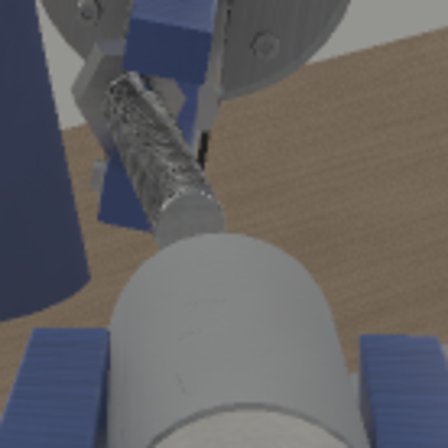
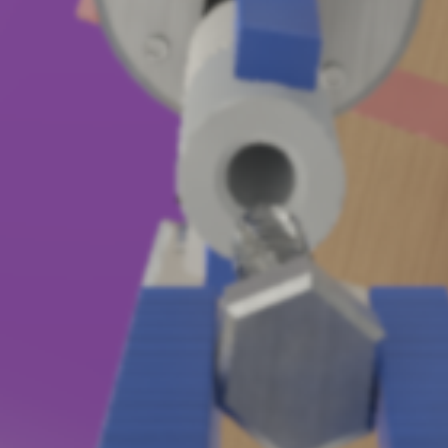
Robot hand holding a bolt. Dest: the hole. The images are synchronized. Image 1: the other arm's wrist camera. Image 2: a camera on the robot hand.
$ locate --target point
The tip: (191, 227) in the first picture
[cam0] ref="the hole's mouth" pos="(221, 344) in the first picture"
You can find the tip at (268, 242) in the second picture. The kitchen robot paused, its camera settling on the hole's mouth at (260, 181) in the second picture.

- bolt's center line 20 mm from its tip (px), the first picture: (159, 161)
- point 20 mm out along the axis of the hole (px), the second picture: (264, 237)
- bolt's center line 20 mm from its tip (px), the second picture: (278, 285)
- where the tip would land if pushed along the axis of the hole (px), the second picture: (263, 169)
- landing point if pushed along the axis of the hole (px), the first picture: (205, 345)

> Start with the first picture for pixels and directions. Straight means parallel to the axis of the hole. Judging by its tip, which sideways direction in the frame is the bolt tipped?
Right

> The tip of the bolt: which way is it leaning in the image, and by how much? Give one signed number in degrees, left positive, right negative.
-8°
